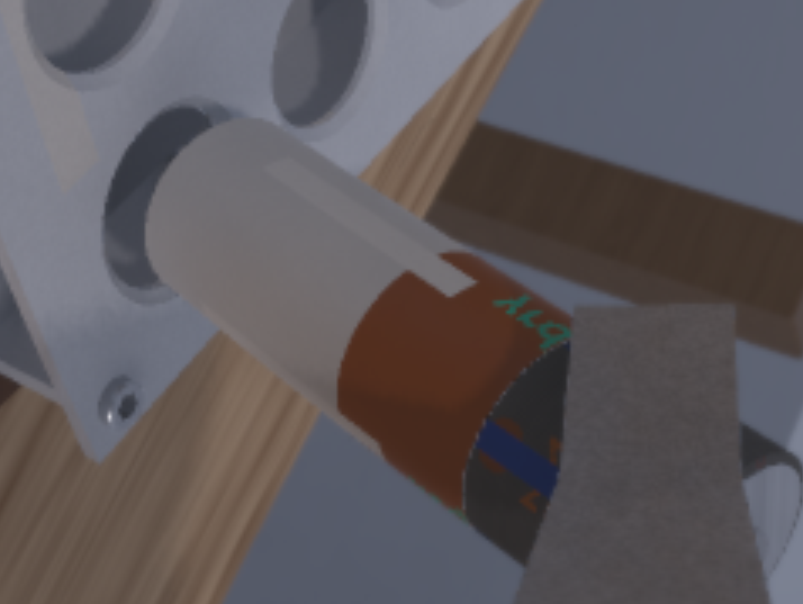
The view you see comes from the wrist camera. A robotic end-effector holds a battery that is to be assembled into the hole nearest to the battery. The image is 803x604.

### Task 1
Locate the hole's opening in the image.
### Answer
(176, 202)

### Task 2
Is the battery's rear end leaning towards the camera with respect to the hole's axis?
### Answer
yes

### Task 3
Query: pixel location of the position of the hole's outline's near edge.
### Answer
(120, 180)

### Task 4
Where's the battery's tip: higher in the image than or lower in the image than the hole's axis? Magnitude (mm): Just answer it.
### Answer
higher, 2 mm

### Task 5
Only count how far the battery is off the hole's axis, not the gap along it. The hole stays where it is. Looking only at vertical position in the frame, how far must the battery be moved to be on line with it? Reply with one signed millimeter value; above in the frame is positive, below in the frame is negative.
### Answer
-2 mm

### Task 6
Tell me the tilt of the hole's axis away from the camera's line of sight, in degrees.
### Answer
53°

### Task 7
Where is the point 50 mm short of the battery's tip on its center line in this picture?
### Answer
(556, 444)

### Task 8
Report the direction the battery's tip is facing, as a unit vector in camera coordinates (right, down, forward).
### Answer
[-0.76, -0.39, 0.51]

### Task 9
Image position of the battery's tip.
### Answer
(223, 206)

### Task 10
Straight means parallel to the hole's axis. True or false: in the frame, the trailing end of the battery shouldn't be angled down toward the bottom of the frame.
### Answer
True

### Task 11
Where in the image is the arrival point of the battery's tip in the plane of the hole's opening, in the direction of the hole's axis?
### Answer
(163, 182)

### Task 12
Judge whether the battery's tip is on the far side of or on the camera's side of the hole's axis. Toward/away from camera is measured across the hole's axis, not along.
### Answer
camera's side
